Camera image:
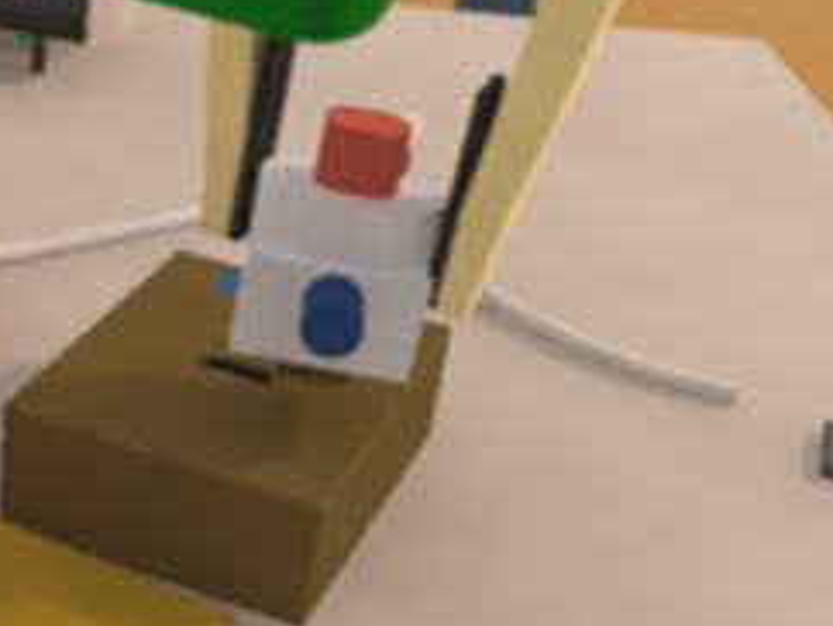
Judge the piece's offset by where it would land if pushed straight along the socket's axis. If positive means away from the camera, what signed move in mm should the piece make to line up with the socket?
+8.7 mm
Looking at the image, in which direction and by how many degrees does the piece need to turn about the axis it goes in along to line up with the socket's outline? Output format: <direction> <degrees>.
clockwise 19
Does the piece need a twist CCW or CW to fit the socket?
It needs a 19° twist CW.
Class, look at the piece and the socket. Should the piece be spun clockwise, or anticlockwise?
clockwise
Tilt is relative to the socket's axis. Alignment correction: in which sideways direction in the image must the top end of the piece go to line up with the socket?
Left
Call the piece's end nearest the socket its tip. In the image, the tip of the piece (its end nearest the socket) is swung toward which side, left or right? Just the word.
left
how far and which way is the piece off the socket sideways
11.8 mm right
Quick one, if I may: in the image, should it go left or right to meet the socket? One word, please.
left
